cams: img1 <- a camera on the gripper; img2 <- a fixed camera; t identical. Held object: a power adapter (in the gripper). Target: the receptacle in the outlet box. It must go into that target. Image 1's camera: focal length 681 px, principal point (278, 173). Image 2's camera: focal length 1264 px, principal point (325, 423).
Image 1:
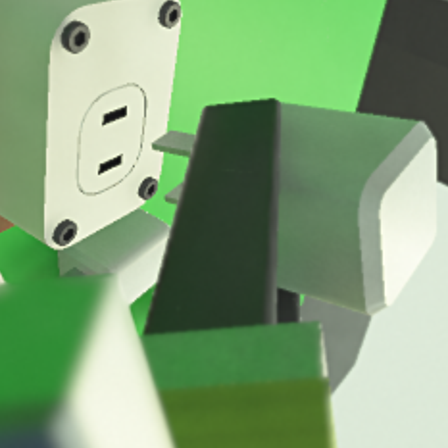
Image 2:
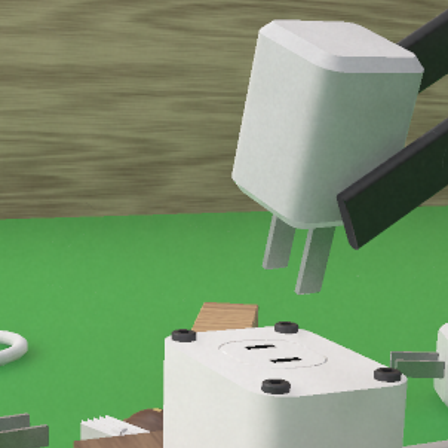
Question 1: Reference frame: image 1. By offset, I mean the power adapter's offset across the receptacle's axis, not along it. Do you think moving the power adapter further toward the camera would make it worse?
Yes
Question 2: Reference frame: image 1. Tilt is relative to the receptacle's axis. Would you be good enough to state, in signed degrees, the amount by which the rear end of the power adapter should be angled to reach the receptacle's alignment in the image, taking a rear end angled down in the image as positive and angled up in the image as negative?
+12°
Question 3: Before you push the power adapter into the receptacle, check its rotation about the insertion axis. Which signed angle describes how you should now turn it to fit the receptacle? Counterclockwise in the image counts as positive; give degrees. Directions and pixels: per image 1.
-10°
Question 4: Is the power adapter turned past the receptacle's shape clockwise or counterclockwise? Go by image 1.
counterclockwise
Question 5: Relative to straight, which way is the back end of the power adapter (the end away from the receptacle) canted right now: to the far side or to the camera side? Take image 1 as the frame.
Camera side
